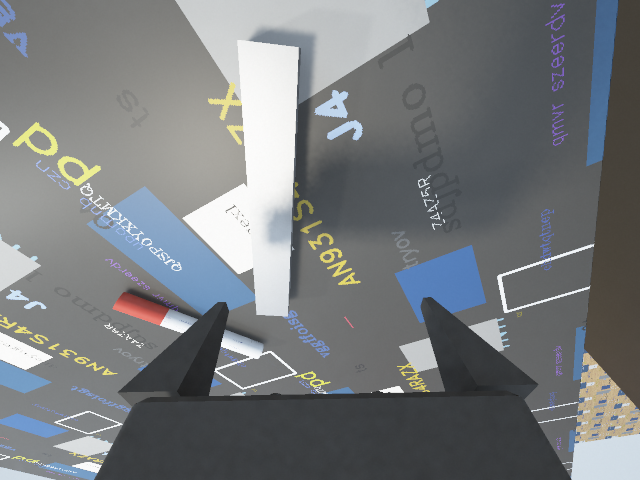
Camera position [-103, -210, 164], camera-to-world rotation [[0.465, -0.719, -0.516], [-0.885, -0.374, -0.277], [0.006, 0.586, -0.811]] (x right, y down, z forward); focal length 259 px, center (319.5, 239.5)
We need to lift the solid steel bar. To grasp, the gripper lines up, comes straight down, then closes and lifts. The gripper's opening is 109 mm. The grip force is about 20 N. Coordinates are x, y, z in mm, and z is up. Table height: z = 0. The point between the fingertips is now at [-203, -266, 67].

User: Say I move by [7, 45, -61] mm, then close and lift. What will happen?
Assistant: It's held firmly, and lifts cleanly.

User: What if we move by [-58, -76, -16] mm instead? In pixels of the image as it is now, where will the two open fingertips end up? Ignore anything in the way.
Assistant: [305, 361] and [440, 358]

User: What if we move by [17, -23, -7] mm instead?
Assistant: [278, 290] and [468, 286]
